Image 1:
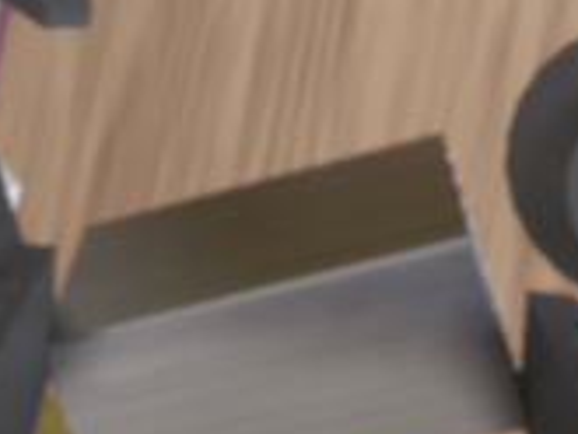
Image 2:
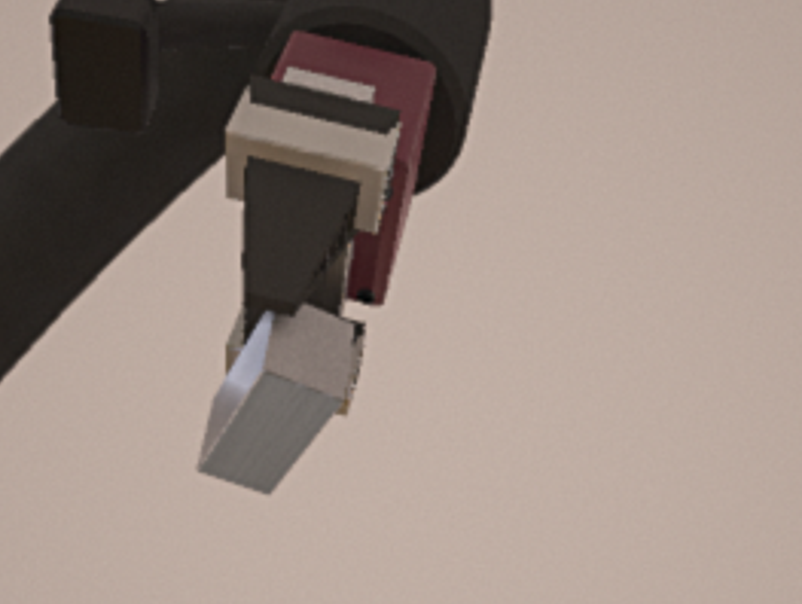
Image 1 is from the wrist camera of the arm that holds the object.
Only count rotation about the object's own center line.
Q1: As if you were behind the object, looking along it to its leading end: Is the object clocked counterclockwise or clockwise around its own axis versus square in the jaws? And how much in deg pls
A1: 20 degrees counterclockwise
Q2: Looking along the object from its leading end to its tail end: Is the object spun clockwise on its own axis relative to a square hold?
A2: Yes
